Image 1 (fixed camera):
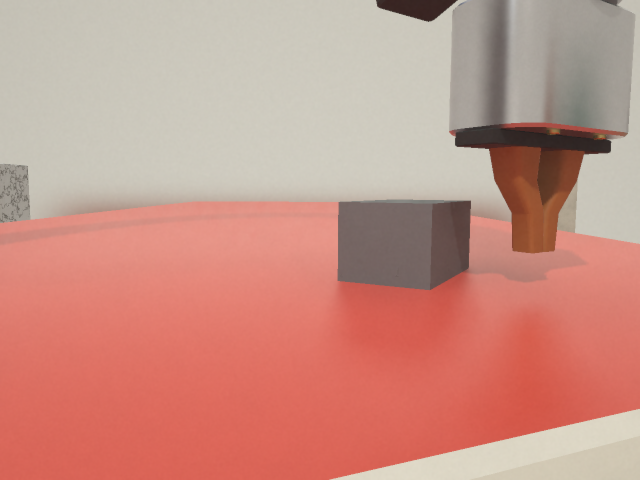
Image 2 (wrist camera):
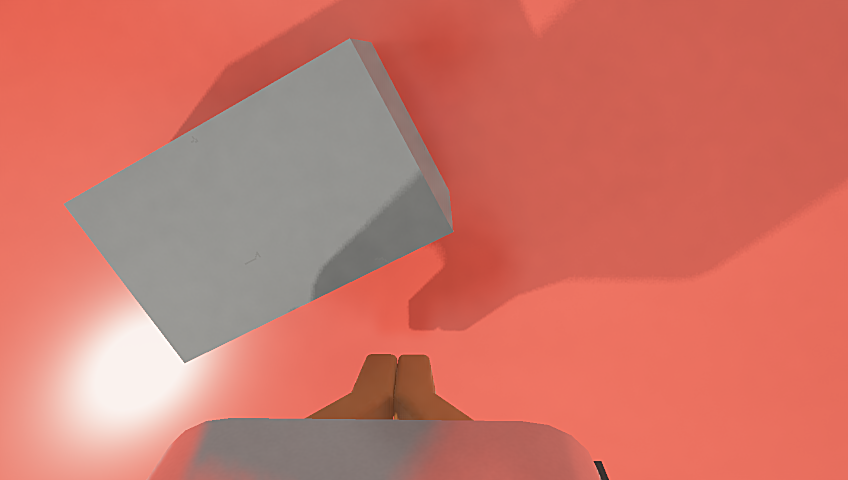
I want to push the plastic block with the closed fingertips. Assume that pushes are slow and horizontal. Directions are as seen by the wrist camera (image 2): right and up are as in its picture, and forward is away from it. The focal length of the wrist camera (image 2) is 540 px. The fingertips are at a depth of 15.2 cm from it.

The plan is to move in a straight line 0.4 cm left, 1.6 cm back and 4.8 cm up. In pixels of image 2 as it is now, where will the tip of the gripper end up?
[377, 196]

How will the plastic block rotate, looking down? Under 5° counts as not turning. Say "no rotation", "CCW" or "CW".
CCW
